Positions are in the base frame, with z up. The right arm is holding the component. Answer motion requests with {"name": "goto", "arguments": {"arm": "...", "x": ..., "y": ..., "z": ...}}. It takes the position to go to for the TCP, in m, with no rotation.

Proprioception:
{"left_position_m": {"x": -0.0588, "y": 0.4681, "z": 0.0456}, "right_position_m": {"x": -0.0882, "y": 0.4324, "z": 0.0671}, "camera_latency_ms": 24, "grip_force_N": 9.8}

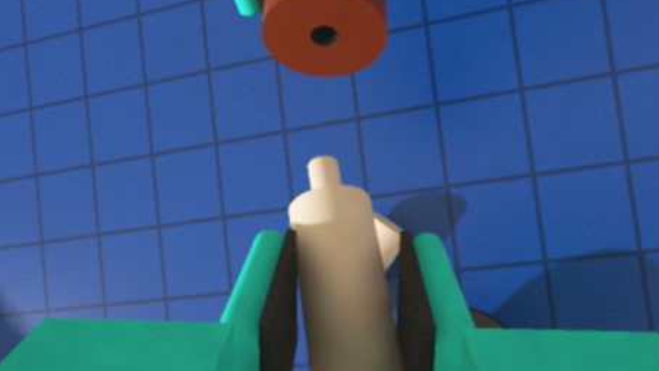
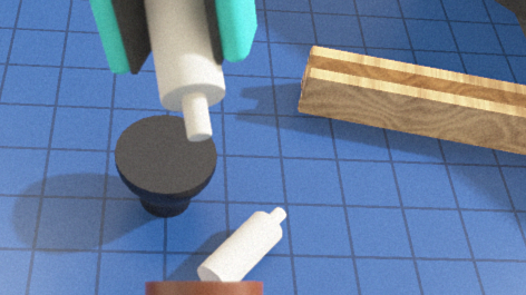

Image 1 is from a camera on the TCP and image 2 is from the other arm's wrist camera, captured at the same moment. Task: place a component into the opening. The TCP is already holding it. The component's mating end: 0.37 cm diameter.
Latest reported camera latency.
24 ms

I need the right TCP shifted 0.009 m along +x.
{"name": "goto", "arguments": {"arm": "right", "x": -0.0792, "y": 0.4324, "z": 0.0671}}
